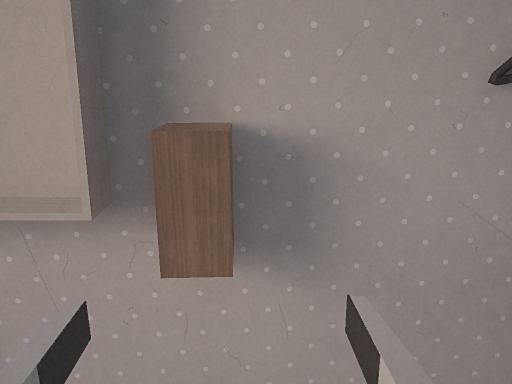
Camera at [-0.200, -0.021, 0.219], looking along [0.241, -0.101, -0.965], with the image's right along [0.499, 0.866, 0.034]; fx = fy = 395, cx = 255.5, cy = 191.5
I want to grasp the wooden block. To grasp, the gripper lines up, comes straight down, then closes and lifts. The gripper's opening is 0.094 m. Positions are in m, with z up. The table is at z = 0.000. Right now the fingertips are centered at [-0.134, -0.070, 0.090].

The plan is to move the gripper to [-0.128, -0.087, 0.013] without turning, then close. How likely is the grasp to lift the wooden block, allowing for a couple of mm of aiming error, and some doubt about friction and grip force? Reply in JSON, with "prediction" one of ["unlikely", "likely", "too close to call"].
{"prediction": "likely"}

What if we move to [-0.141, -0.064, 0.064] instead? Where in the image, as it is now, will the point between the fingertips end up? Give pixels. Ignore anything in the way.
[224, 263]

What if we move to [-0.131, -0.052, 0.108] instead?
[267, 328]

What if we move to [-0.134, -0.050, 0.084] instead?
[266, 282]

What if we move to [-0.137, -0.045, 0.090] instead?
[274, 277]

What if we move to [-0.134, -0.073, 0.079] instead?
[214, 303]

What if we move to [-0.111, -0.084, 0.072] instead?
[221, 345]

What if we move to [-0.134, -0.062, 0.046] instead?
[238, 255]
